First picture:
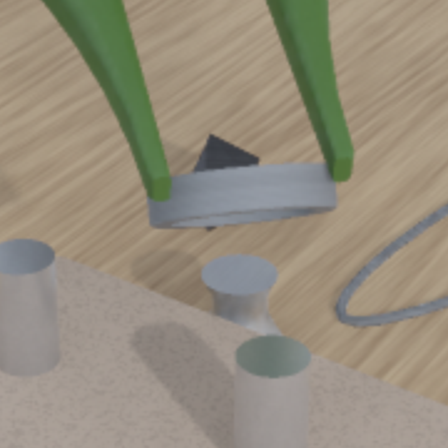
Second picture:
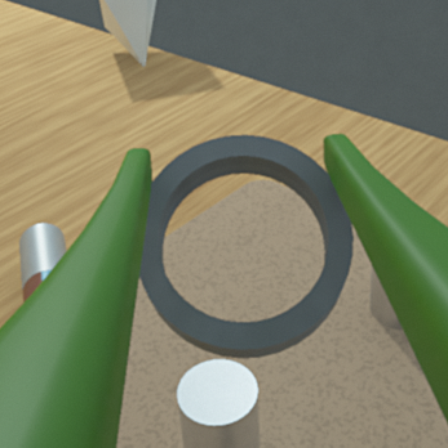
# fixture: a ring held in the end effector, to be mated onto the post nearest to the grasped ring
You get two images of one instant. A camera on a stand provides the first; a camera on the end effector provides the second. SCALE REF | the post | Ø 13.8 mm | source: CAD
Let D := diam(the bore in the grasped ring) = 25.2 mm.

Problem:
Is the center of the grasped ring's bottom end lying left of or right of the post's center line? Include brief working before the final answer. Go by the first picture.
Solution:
Leading end at (243, 218), post at (272, 356)
Gap along the axis ≈ 29.7 mm
Pushed straight on, it lands at (241, 360)
Its miss has a component of 31.3 px left
Scale that way ≈ 5.52 px/mm
Offset = 31.3 / 5.52 = 5.7 mm
Answer: left
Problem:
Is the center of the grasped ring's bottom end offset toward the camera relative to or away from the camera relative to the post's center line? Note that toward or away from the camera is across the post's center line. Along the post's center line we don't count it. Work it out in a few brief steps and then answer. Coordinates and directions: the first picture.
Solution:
The first picture: leading end at (243, 218), post at (272, 356)
The second picture: leading end at (243, 248), post at (217, 390)
Let g be the gap along the axis, d the offset away from the first picture's camera, and s the offset to the right in the first picture
s ≈ -5.7 mm
In the first picture it looks 23.7 mm out along the axis: 0.83 g + 0.56 d + 0.01 s = 23.7
In the second picture it looks 19.9 mm out along the axis: 0.67 g - 0.72 d + 0.18 s = 19.9
Solving: g = 29.6 mm, d = -1.5 mm
Answer: toward
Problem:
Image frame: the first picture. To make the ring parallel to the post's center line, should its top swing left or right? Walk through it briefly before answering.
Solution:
Leading end at (243, 218)
10 mm back along its center line: (238, 160)
If it were straight, that would be at (244, 167)
The difference has a component of 6.5 px left
At about 5.86 px/mm, that's 6.5 / 5.86 = 1.1 mm
Its top leans asin(1.1 / 10) = 6° that way, so its leading end points right
Answer: right
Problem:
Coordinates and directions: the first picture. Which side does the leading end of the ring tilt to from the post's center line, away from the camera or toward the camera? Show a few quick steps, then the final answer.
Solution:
If it were straight, the ring would be seen about 60° from end-on
It's seen about 94° from end-on
Its top leans 94 - 60 = 34° away from the camera, so its leading end points toward the camera
Answer: toward
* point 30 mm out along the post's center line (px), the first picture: (276, 213)
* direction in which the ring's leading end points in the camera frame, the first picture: [0.09, 1.00, 0.01]
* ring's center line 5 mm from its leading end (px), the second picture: (243, 238)
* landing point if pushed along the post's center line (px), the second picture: (251, 387)
